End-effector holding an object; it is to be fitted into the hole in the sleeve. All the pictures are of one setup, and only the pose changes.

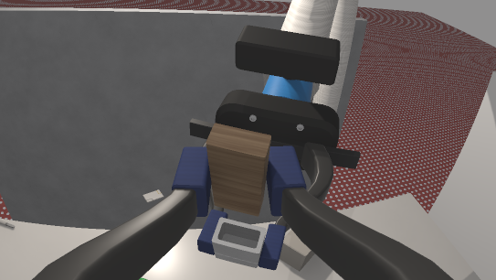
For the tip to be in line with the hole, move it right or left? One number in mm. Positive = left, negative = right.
+0.1
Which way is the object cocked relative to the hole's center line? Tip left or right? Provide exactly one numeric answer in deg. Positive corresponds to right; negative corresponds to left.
0
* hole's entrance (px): (239, 235)
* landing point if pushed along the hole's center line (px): (239, 234)

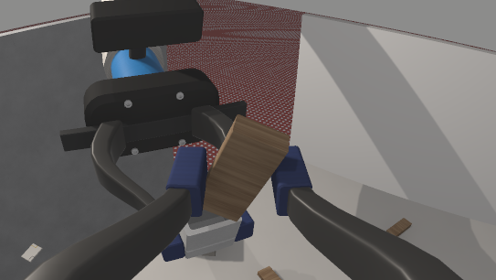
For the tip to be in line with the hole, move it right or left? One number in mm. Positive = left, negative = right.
+2.5
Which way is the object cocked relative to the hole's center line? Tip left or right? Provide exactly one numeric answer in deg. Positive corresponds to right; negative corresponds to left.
-12
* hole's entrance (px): (209, 214)
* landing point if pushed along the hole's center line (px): (215, 217)

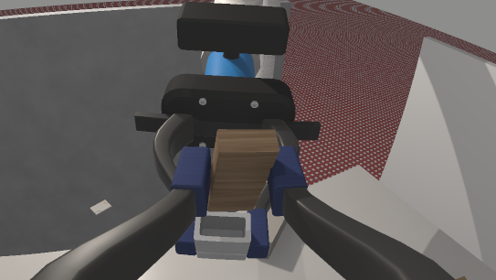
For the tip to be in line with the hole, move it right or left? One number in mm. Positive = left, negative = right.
+2.2
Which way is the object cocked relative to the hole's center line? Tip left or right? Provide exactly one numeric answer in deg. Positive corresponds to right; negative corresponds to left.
-5
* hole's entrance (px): (222, 226)
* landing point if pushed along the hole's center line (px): (228, 218)
